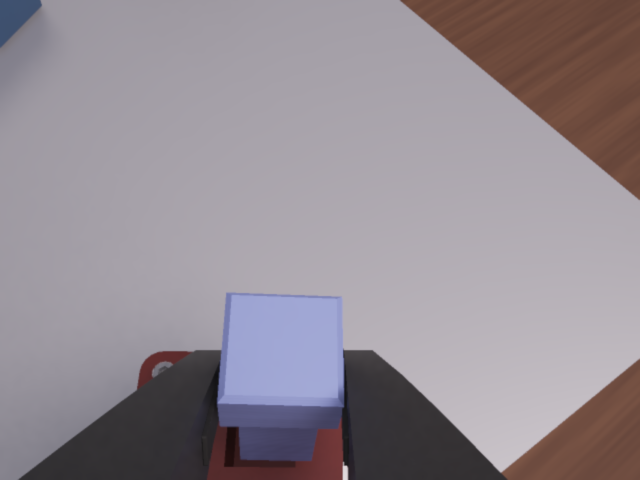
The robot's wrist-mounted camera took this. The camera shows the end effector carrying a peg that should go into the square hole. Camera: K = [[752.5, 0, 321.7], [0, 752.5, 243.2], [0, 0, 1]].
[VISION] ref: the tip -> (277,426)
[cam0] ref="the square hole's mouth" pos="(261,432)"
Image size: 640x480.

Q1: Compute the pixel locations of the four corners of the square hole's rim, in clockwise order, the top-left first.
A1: (229,398), (297,399), (295,467), (223,466)

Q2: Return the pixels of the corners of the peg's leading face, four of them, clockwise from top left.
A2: (246,395), (309,397), (308,459), (242,458)

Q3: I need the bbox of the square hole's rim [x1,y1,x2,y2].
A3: [223, 398, 297, 467]

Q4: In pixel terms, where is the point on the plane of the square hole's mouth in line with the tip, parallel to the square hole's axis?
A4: (277,433)

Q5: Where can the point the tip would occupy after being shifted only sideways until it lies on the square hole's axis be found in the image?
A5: (260,426)

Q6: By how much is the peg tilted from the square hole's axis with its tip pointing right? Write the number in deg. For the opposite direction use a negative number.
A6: -4

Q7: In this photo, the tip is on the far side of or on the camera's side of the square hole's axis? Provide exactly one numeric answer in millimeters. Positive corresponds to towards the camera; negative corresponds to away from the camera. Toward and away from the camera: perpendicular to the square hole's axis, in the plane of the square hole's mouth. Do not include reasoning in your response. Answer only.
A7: 0.7

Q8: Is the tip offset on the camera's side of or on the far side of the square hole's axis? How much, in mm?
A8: Camera's side, 0.7 mm

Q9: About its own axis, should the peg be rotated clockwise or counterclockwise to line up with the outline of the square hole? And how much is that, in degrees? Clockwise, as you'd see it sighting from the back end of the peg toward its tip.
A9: Clockwise, 1 degree
